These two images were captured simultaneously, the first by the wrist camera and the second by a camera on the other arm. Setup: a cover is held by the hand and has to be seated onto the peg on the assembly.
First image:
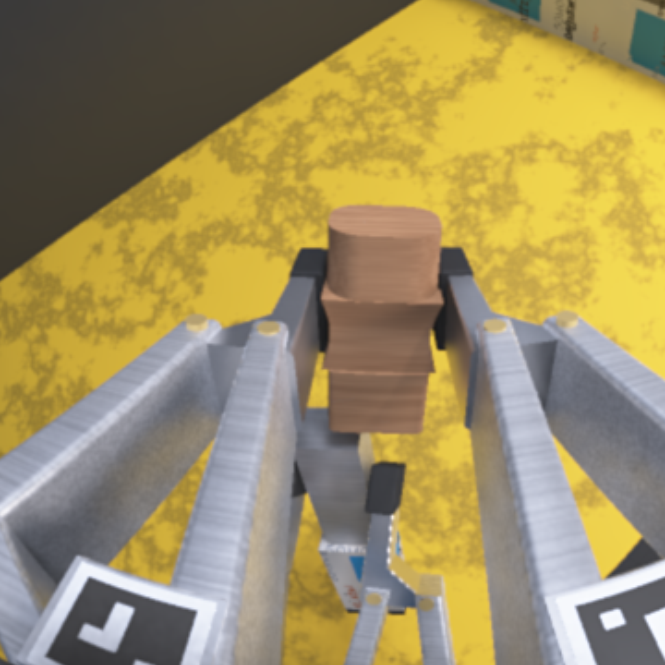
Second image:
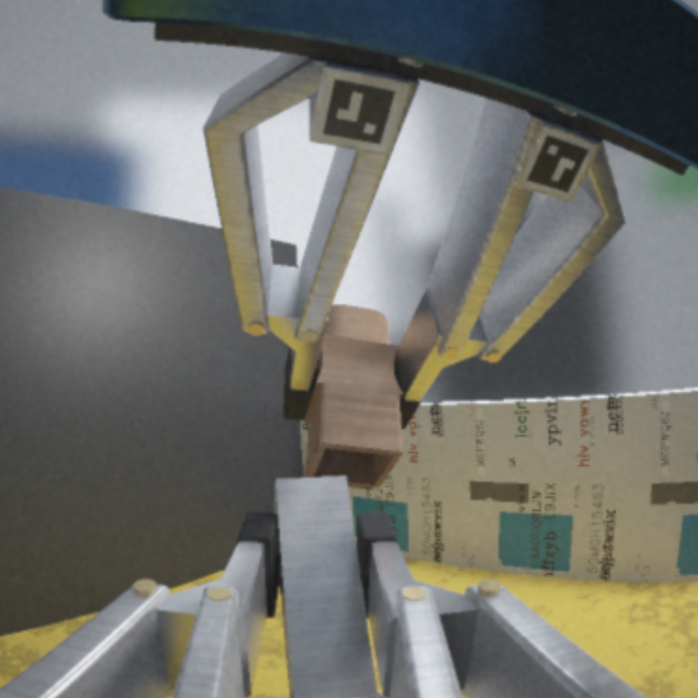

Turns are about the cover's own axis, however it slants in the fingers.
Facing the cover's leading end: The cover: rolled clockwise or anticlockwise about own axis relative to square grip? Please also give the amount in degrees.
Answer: 0 degrees
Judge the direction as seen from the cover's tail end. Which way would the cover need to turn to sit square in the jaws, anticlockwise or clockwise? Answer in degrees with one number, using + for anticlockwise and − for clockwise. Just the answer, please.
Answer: 0
